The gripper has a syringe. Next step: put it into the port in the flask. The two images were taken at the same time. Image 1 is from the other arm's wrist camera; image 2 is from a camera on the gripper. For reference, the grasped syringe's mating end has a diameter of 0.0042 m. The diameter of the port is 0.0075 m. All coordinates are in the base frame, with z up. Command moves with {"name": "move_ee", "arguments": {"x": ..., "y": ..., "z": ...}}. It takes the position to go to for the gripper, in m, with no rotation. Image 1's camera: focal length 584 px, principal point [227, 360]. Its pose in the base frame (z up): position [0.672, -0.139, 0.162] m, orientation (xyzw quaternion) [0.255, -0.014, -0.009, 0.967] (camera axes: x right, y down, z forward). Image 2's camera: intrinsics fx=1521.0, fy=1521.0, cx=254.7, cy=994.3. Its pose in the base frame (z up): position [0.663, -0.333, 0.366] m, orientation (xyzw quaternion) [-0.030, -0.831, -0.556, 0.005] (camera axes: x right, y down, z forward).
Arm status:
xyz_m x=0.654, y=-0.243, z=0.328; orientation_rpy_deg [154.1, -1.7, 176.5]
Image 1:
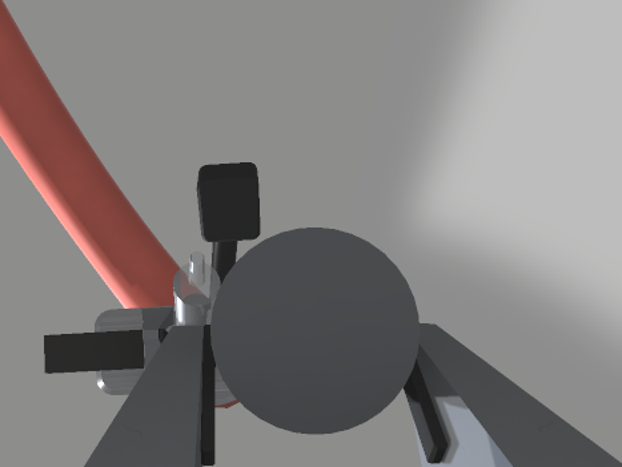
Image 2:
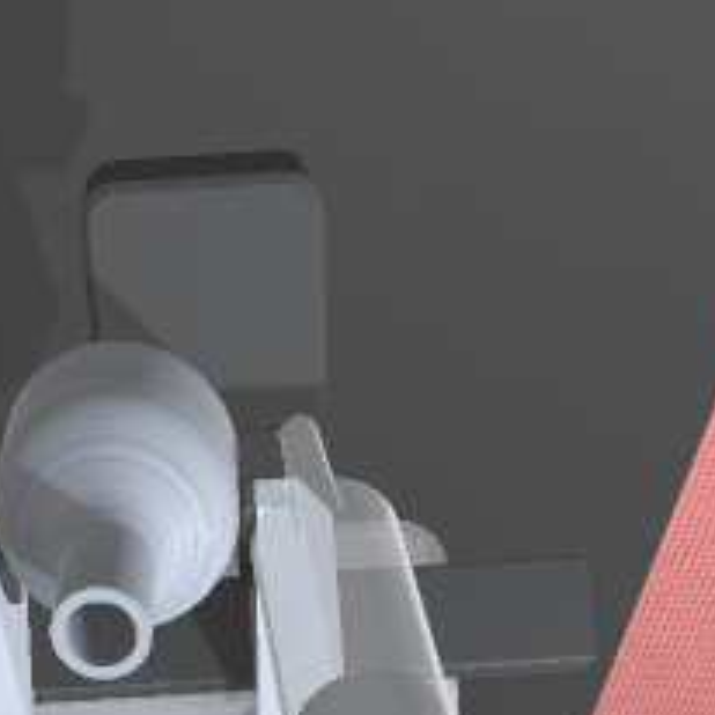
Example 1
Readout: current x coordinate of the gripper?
0.654 m
